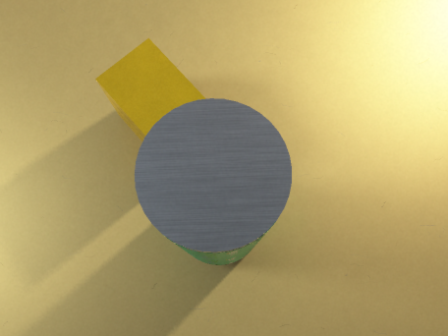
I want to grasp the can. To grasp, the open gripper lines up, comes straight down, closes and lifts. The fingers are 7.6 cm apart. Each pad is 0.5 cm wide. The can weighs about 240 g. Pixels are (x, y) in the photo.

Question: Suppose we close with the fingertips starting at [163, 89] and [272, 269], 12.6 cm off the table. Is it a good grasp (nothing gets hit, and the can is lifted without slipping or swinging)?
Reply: Yes
